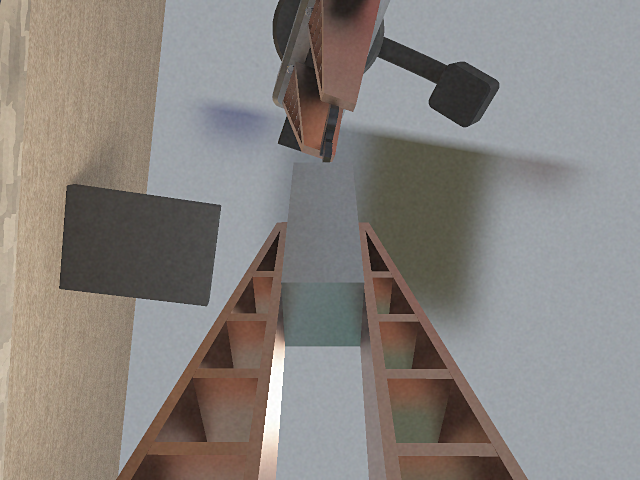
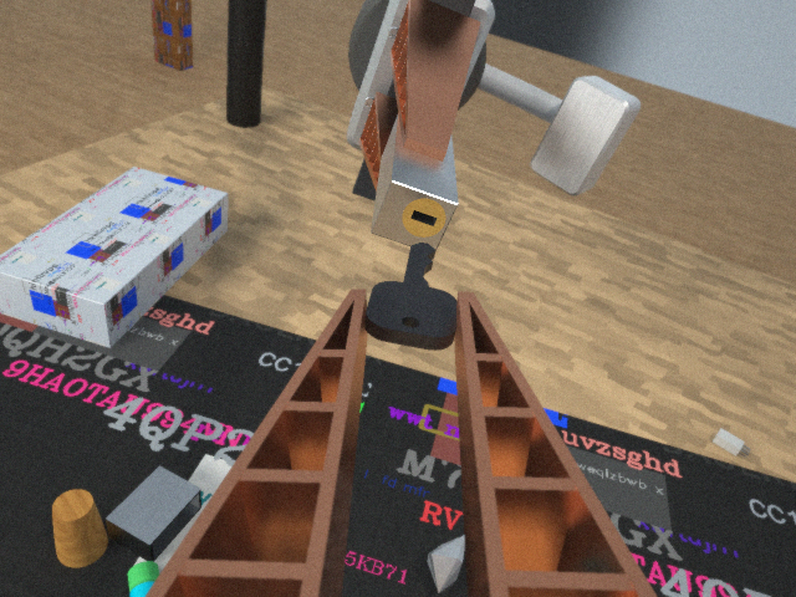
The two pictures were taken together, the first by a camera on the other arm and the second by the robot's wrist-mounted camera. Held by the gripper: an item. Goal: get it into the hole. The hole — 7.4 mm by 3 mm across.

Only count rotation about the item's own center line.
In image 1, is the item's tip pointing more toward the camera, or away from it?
toward
